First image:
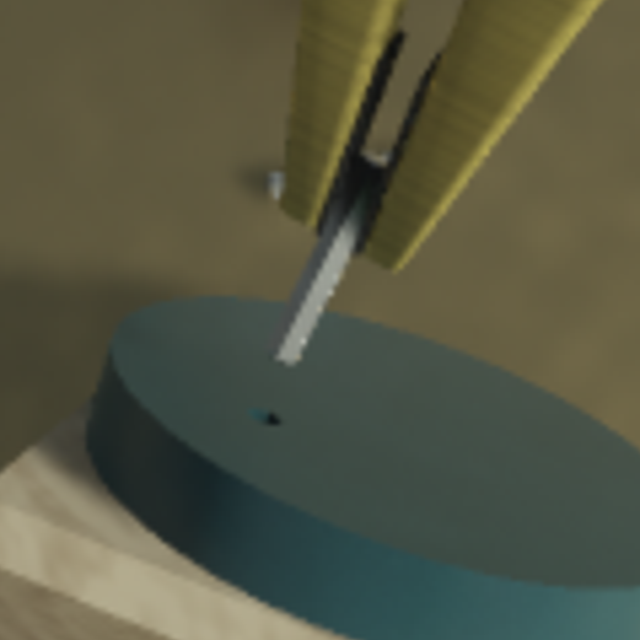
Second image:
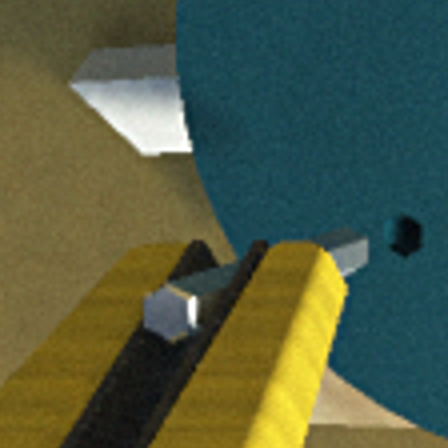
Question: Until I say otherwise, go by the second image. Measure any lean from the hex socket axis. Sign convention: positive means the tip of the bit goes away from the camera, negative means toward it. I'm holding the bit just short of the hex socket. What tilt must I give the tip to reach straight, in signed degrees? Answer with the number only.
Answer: -8
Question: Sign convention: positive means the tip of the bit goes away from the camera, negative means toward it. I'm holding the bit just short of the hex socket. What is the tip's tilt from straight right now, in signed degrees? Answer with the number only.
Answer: 8
